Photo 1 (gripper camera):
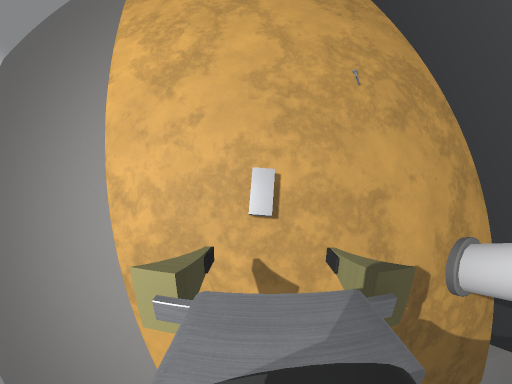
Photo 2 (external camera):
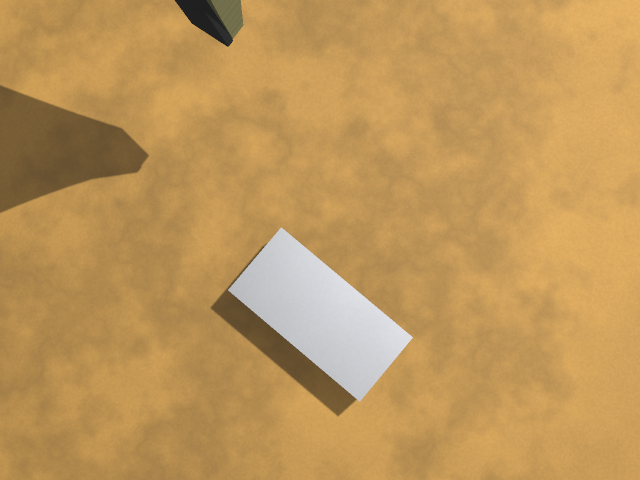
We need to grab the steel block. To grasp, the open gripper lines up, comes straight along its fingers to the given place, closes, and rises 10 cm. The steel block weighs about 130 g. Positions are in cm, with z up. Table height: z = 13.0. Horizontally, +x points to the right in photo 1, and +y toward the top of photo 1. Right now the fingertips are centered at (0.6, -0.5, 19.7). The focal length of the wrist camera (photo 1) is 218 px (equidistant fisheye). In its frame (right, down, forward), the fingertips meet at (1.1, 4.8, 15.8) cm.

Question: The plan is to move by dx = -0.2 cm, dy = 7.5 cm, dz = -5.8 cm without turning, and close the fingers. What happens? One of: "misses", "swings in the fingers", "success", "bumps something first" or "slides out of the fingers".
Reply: success

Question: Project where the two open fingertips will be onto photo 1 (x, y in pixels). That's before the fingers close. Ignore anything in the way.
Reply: (224, 176) and (305, 177)

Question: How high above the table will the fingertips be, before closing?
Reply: 1.0 cm
